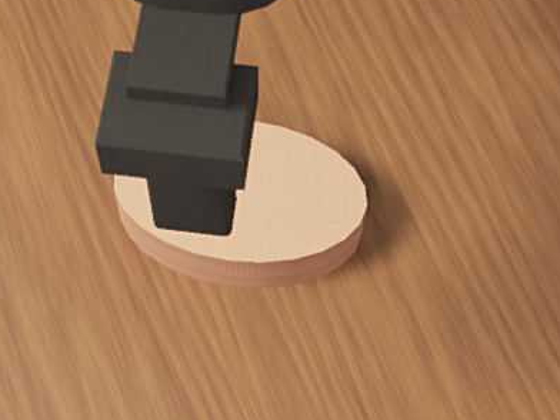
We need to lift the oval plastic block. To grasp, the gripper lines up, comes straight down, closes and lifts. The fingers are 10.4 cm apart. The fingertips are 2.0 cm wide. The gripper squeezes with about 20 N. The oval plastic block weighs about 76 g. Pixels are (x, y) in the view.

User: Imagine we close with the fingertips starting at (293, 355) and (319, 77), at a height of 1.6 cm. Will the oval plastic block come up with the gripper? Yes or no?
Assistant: Yes
